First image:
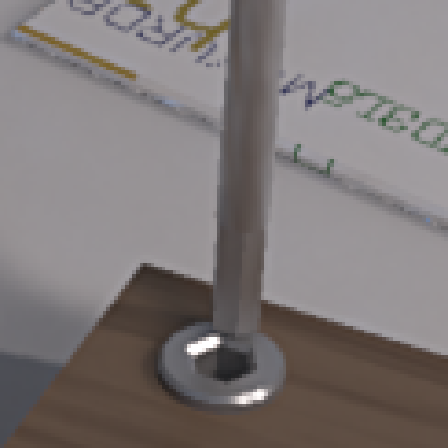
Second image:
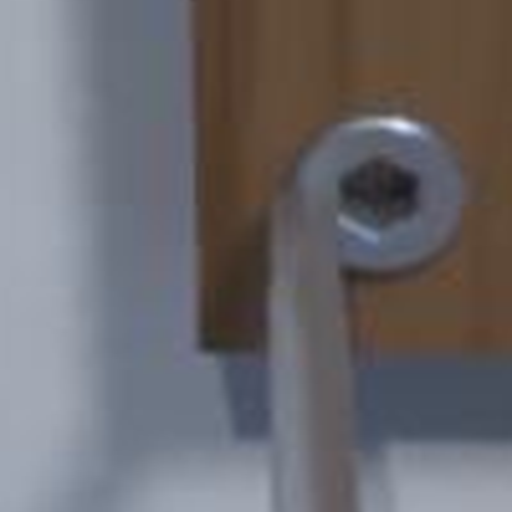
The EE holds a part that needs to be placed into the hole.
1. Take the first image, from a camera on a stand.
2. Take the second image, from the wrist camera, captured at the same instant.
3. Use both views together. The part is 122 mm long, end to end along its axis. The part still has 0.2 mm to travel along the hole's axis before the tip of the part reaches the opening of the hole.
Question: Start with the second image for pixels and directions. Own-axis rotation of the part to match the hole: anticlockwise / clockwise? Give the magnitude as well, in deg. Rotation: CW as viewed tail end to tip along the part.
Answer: anticlockwise, 3.0°
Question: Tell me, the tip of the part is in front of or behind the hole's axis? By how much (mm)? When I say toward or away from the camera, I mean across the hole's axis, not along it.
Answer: behind, 0.2 mm
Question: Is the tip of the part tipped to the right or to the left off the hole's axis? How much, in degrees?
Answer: right, 1.2°
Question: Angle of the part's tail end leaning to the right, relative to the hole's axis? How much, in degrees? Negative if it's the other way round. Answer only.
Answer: -1.2
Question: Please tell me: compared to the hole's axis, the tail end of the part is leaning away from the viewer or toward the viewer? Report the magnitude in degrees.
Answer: away, 1.1°
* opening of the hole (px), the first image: (222, 359)
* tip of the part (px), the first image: (234, 323)
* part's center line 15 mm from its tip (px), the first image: (246, 162)
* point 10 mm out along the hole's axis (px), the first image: (231, 254)
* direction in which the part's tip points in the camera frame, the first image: [0.01, 0.80, 0.61]
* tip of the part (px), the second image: (301, 212)
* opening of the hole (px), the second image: (379, 199)
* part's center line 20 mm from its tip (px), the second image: (311, 392)
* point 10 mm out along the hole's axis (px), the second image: (391, 279)
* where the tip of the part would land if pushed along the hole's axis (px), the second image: (301, 211)
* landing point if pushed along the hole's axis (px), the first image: (234, 325)
